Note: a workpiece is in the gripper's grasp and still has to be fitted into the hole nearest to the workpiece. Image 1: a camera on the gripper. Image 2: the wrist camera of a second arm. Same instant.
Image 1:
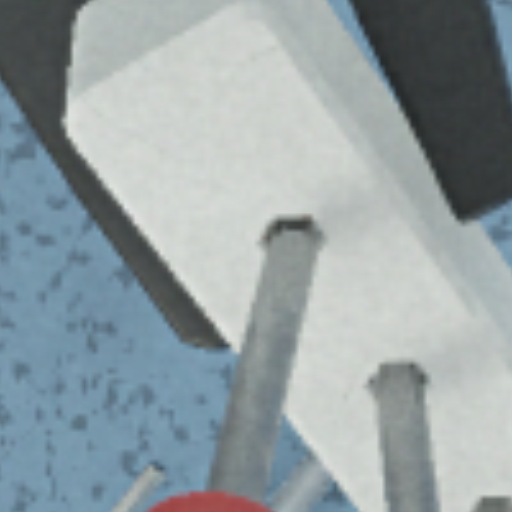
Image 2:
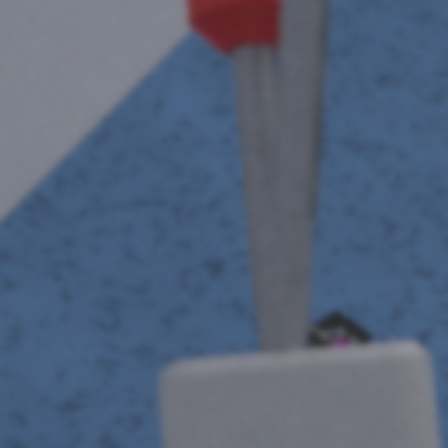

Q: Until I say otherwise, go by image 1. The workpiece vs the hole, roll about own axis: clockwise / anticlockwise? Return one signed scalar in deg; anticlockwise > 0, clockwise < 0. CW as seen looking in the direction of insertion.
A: -8.4

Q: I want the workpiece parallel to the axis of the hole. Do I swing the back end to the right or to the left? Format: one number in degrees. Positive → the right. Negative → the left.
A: 9.2

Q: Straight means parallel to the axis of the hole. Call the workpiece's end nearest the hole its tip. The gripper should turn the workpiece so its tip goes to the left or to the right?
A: So the tip goes to the left.

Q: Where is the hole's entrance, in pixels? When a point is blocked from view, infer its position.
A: (291,241)

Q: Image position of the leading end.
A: (293,247)

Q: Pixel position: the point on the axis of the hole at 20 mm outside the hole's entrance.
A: (301,402)

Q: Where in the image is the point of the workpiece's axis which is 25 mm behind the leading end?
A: (242,460)

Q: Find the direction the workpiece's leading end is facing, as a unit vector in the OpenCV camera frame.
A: [0.21, -0.58, 0.78]

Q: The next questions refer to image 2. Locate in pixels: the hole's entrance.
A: (285,361)

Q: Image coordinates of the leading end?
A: (284,352)

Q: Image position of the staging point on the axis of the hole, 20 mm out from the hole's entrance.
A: (262,99)

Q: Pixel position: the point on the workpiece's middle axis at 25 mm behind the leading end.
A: (304,22)

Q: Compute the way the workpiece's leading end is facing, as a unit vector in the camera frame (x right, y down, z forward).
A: [-0.06, 0.99, -0.08]

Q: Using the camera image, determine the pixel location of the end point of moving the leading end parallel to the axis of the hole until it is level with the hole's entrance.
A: (285,361)

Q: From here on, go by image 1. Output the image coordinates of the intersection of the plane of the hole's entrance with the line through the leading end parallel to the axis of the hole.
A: (292,242)

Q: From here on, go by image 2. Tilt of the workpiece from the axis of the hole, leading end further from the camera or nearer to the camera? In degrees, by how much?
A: further, 3.5°

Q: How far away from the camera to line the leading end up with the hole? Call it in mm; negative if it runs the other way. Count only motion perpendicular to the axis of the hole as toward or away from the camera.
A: -0.1
